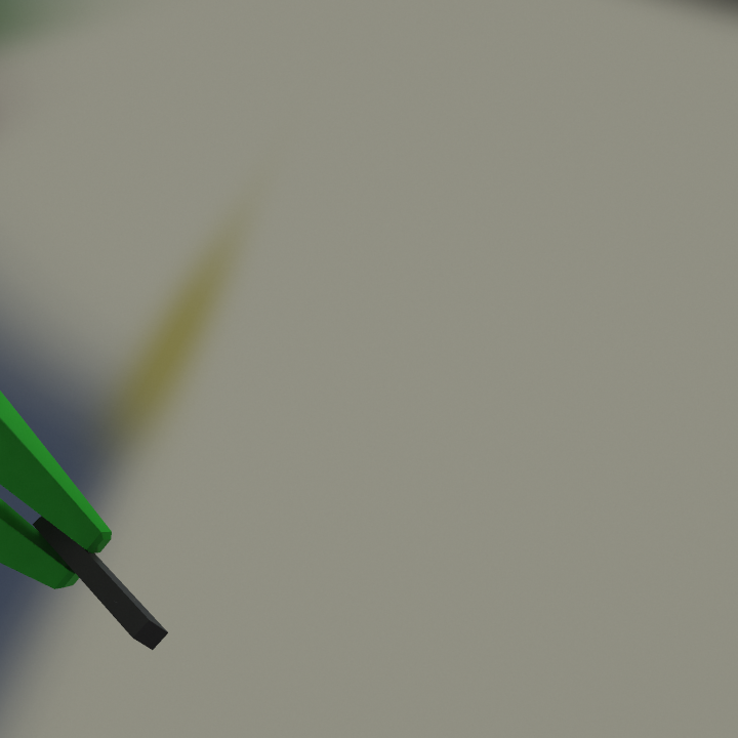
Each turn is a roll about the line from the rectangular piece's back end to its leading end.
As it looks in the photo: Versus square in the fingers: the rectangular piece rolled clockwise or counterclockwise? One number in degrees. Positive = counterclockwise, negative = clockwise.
-7
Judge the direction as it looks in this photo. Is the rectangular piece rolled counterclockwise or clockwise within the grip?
Clockwise
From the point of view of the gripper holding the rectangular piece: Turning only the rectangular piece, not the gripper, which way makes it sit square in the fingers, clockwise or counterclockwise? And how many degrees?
7° clockwise
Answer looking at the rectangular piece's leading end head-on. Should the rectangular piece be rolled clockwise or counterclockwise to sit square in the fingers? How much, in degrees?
7° counterclockwise
